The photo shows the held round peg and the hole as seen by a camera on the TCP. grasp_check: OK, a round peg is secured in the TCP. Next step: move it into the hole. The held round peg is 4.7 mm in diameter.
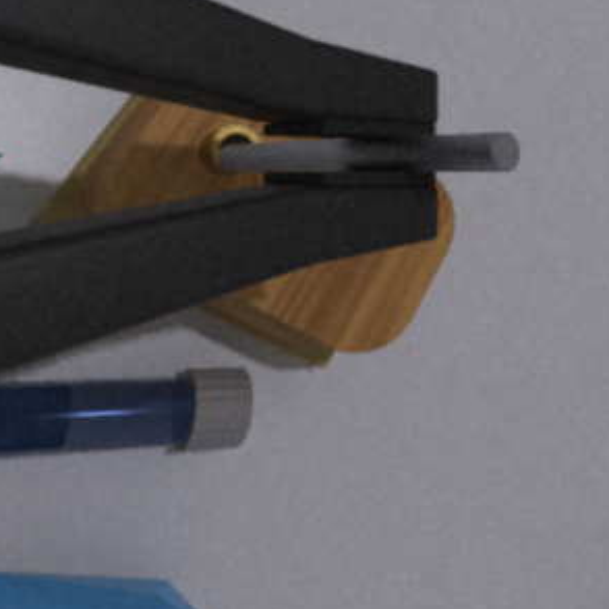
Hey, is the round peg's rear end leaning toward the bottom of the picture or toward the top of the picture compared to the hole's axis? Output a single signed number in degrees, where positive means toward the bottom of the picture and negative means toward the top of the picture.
+7
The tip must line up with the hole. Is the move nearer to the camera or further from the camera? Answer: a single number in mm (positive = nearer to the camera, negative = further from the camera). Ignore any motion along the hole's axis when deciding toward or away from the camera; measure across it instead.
-4
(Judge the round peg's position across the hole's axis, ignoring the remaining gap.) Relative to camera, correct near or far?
Far
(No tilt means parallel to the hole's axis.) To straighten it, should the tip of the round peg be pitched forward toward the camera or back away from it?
The tip should be pitched back away from the camera.
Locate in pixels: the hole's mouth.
(237, 149)
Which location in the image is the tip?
(231, 158)
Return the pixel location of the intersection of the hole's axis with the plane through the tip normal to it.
(254, 144)
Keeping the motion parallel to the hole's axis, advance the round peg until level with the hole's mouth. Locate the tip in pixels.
(215, 162)
